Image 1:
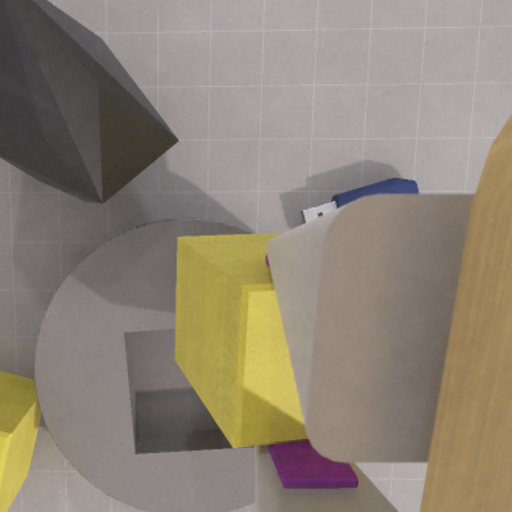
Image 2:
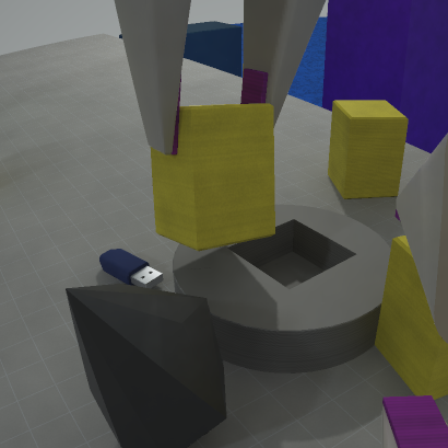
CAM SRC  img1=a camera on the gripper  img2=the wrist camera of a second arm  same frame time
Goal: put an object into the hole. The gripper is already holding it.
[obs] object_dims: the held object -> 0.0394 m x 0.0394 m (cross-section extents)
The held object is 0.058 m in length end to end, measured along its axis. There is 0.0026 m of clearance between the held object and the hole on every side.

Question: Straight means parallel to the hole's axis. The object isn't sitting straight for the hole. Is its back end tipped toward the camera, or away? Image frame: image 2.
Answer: Away
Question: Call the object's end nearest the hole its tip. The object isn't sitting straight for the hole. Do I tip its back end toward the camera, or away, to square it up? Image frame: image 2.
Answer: Toward
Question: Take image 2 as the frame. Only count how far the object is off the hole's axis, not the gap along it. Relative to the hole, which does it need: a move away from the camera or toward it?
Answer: away
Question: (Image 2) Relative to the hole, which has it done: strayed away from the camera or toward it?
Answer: toward
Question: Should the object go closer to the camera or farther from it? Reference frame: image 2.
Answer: Farther
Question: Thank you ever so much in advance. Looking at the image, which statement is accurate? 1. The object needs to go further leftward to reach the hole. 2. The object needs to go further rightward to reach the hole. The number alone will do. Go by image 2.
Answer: 2
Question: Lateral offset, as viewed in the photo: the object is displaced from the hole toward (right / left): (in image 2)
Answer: Left
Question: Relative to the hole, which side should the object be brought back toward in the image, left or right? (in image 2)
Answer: Right
